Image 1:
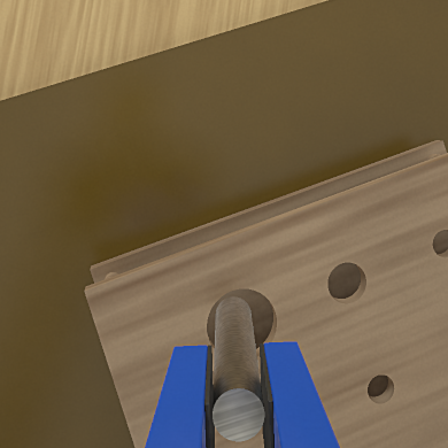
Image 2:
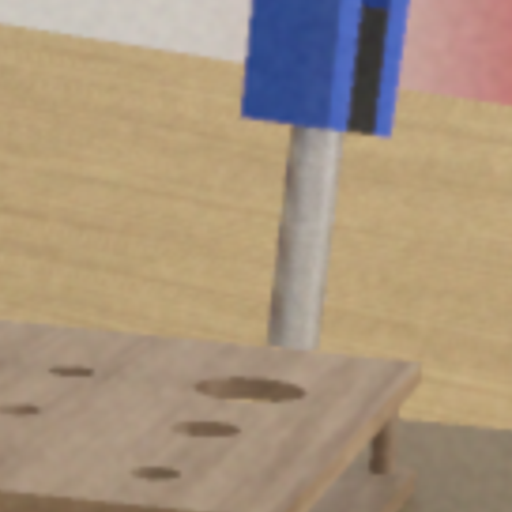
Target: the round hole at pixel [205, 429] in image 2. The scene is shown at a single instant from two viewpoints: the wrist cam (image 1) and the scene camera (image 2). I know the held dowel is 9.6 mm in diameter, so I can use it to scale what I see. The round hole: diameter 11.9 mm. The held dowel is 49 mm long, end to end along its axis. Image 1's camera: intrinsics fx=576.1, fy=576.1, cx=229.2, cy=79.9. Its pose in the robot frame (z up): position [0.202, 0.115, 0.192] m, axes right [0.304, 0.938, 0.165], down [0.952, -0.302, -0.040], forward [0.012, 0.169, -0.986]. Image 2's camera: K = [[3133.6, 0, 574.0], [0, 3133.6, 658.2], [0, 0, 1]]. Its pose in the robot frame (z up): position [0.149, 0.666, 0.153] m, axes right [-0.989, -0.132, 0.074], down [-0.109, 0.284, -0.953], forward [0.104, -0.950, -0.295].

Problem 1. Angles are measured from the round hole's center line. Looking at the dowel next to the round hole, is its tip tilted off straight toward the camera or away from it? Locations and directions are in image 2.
Its tip is tilted off toward the camera.
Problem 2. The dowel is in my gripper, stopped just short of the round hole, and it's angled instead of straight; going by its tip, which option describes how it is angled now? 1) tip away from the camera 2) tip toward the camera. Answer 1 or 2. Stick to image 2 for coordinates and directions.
2
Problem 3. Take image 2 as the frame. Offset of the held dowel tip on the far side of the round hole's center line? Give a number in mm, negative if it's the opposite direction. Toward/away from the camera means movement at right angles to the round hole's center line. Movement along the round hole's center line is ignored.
32.5
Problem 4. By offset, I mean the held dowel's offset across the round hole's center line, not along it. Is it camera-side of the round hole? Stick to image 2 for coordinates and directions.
No.
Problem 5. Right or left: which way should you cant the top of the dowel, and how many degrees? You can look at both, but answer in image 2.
Left, 4 degrees
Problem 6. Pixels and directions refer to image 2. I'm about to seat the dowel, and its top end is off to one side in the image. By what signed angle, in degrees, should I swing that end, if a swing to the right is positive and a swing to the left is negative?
-4°
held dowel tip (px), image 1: (233, 314)
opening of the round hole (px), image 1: (347, 283)
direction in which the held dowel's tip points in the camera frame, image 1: [-0.01, 0.03, 1.00]
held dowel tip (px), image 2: (292, 346)
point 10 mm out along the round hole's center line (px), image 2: (207, 371)
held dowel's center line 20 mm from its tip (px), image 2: (305, 235)
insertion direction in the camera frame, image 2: [-0.07, 0.95, 0.30]
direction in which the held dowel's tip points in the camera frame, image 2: [-0.13, 0.98, 0.16]
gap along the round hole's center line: 8.2 mm
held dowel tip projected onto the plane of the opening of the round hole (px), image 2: (290, 391)
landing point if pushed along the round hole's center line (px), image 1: (228, 304)
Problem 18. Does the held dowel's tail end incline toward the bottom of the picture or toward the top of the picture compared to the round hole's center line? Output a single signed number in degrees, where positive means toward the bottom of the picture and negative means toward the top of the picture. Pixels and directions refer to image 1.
0
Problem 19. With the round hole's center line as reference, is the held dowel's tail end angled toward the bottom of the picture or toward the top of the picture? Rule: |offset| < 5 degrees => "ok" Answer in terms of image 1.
ok
